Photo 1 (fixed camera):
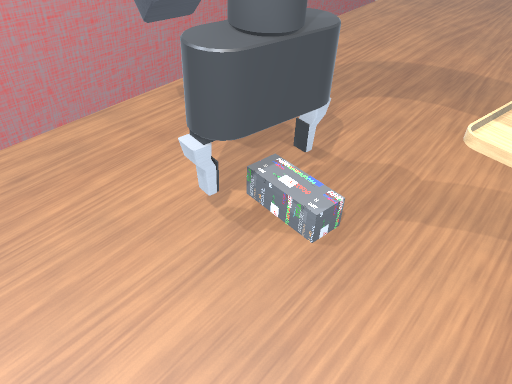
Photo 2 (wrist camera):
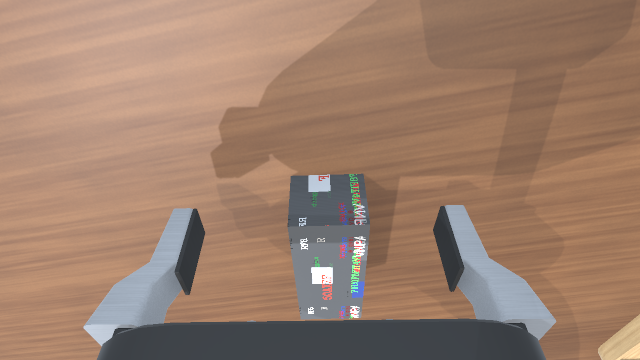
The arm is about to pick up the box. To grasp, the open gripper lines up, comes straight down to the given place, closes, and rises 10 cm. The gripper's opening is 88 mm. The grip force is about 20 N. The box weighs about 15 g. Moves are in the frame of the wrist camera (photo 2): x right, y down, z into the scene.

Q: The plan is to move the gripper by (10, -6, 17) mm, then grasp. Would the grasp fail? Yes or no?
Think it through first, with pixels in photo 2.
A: Open fingertips: (238, 202) and (448, 199)
Their height above the table: 6 mm
Way in: clear.
The fingers overlap it by 20 mm from their tips.
Width at the pads: 30 mm
Once gripped, the pads press on it head-on.
Weight: about 15 g
Center of mass: (329, 253), 28 mm horizontally from the middle of where it's gripped
The pads can hold that.
Answer: No
